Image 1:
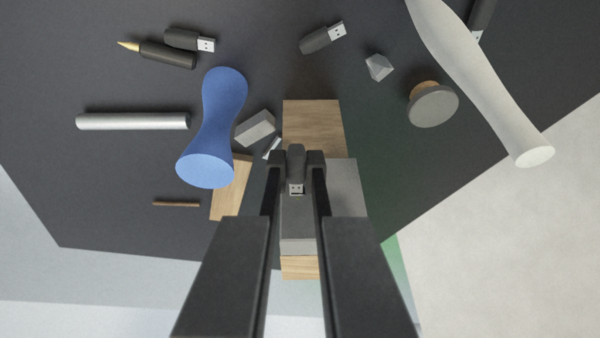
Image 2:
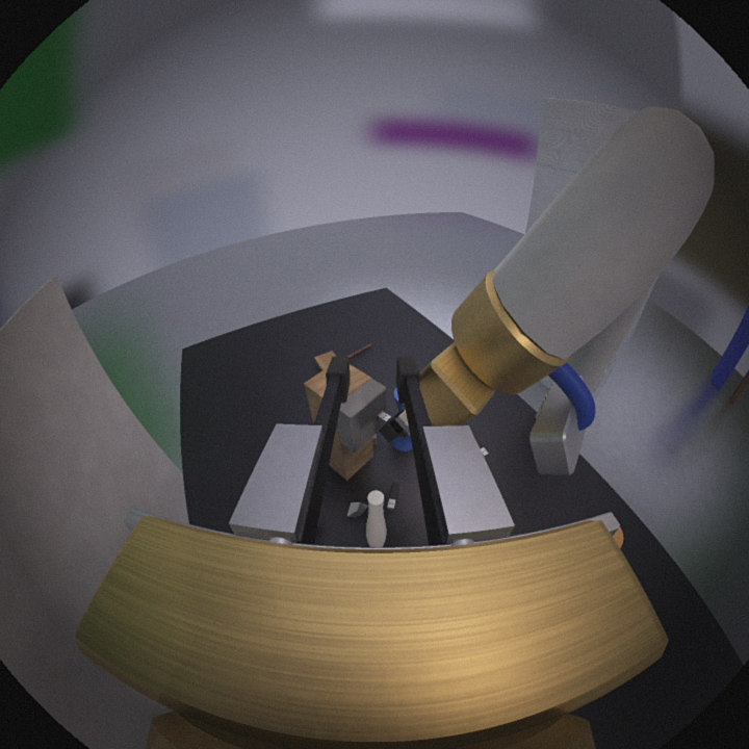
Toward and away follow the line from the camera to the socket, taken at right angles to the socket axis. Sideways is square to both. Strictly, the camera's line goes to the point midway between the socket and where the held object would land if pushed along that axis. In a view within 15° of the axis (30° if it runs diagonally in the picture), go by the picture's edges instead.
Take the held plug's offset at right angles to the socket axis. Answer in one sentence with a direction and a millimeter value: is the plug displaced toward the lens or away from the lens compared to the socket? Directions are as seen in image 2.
It is displaced 1 mm away from the lens.
